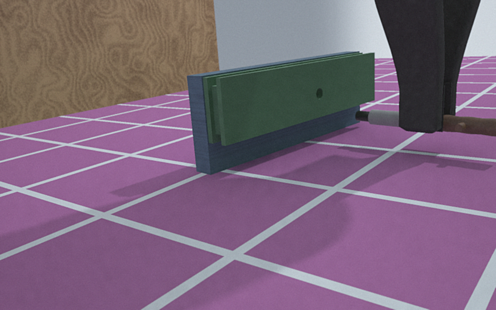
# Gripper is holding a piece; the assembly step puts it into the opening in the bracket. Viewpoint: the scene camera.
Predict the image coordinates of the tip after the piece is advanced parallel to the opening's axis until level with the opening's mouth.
(333, 113)

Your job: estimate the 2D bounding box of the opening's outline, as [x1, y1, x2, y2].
[316, 87, 322, 99]

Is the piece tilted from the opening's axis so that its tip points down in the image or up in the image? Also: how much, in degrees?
0°

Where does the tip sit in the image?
(357, 115)

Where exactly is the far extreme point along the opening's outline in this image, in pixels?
(322, 93)

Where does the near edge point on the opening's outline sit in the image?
(316, 93)

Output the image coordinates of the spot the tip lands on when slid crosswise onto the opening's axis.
(344, 94)

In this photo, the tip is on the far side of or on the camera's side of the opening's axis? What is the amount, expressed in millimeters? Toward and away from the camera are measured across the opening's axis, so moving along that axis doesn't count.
13.0 mm to the far side

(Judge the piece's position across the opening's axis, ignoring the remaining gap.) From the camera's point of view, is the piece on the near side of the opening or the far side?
The far side.

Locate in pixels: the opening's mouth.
(319, 93)

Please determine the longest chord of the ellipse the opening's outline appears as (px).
11

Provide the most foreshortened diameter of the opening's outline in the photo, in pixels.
6

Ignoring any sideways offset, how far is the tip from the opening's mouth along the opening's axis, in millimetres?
14.1 mm

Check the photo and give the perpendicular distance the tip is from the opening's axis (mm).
15.9
